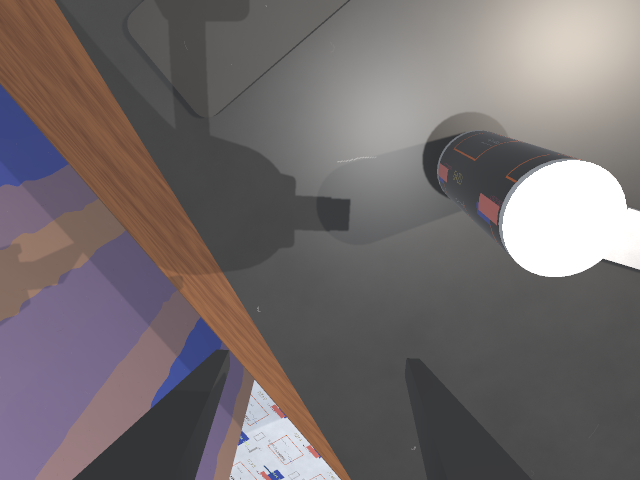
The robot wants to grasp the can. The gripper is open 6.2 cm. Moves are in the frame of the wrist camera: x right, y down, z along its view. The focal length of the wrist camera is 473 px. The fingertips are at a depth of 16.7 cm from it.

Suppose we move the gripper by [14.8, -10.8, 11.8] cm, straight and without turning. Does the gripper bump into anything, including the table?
Yes

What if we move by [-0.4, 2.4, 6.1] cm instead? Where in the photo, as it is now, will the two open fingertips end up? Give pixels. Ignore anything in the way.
[245, 376] and [373, 382]

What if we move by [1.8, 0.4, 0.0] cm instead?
[280, 369] and [456, 377]
